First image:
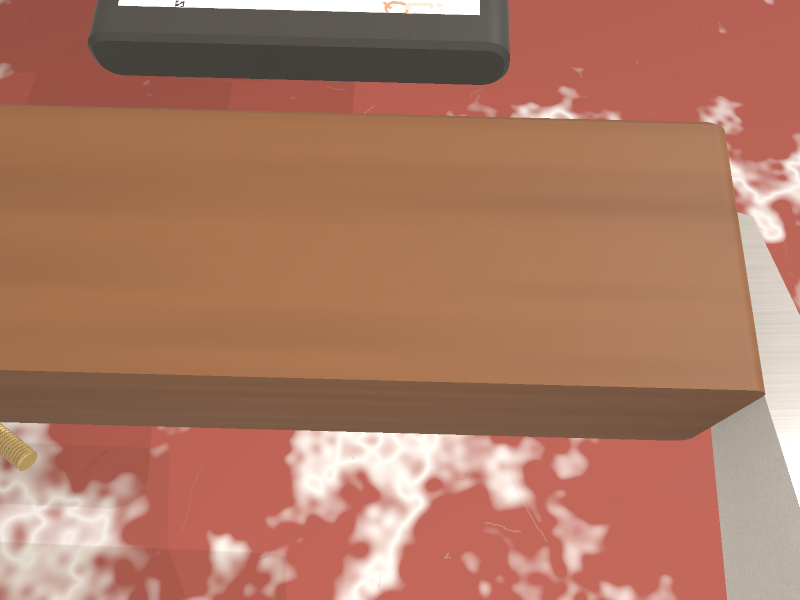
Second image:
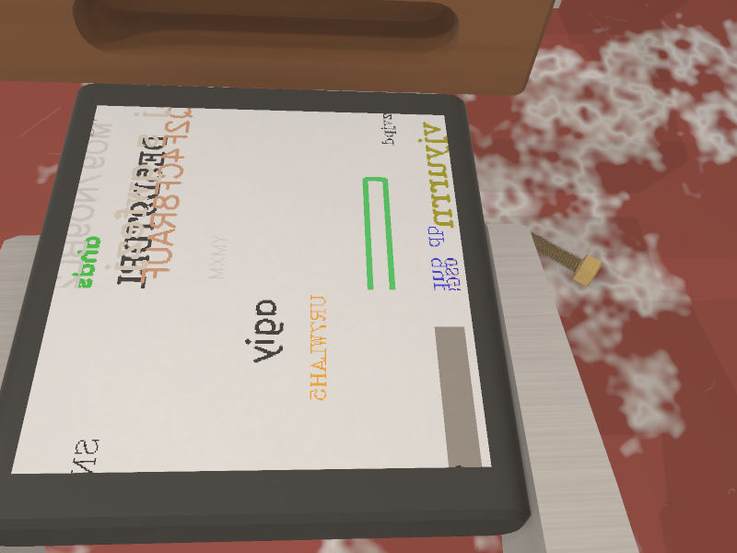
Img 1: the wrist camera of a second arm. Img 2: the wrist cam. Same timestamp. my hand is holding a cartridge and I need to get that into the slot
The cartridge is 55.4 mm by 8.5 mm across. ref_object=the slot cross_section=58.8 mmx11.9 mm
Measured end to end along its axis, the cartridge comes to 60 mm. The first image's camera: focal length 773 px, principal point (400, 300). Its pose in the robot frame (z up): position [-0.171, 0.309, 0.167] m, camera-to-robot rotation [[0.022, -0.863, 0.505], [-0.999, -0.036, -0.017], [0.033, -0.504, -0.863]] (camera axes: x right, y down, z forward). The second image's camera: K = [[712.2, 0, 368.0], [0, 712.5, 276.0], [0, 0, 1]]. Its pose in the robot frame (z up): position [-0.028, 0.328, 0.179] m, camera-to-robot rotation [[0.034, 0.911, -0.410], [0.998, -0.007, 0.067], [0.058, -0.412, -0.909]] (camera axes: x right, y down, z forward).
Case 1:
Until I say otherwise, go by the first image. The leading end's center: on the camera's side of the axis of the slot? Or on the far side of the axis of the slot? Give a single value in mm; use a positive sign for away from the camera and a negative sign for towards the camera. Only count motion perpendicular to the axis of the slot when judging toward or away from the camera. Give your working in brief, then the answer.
The first image: leading end at (299, 63), slot at (298, 157)
The second image: leading end at (276, 107), slot at (271, 29)
Let g be the gap along the axis, d the offset away from the first image's camera, and s the offset to the right in the first image
s ≈ -0.9 mm
In the first image it looks 12.1 mm out along the axis: 0.85 g - 0.53 d = 12.1
In the second image it looks 10.7 mm out along the axis: 0.62 g + 0.76 d + 0.19 s = 10.7
Solving: g = 15.3 mm, d = 1.8 mm
Answer: +1.8
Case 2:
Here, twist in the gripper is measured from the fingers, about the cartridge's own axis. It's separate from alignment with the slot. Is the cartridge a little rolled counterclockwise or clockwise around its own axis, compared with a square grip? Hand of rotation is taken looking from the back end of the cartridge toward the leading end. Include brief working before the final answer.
Across its leading end, its midline runs from (97, 58) to (502, 68)
Square in the fingers, that would run from (93, 49) to (500, 76)
So it's rolled about 4° clockwise
Answer: Clockwise
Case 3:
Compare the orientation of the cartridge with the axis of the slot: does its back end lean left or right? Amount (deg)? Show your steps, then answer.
Leading end at (299, 63)
10 mm back along its center line: (305, 4)
If it were straight, that would be at (305, 4)
The difference has a component of 0.2 px right
At about 7.41 px/mm, that's 0.2 / 7.41 = 0.0 mm
Its back end leans asin(0.0 / 10) = 0° that way
Answer: 0°
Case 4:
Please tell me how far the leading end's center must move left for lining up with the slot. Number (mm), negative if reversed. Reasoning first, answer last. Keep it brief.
Leading end at (299, 63), slot at (298, 157)
Gap along the axis ≈ 15.4 mm
Pushed straight in, it lands at (290, 163)
Its miss has a component of 7.5 px left
Scale that way ≈ 8.18 px/mm
Offset = 7.5 / 8.18 = 0.9 mm
Answer: -0.9
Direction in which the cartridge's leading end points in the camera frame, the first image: [-0.03, 0.93, -0.37]
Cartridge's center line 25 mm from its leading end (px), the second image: (270, 248)
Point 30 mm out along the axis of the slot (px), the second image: (263, 177)
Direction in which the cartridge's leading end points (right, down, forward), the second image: [-0.04, -0.84, 0.54]
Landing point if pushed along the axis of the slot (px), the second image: (279, 37)
